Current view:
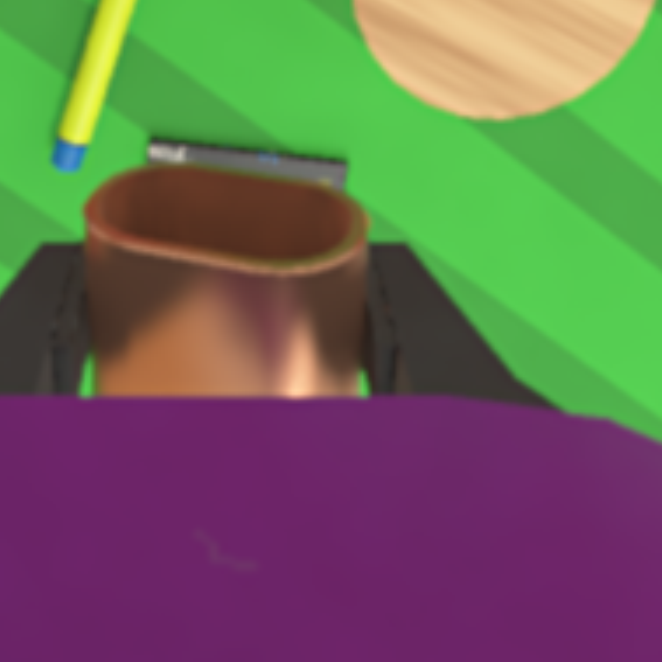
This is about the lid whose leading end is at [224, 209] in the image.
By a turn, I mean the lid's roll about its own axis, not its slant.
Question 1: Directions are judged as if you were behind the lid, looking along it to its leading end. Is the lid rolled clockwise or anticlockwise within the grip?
Anticlockwise
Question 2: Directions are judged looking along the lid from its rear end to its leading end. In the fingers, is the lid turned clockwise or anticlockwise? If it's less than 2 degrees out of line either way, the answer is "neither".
Anticlockwise
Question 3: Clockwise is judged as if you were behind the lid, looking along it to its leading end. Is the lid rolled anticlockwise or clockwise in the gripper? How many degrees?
Anticlockwise, 19 degrees
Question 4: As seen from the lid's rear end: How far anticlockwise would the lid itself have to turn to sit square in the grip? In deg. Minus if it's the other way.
-19
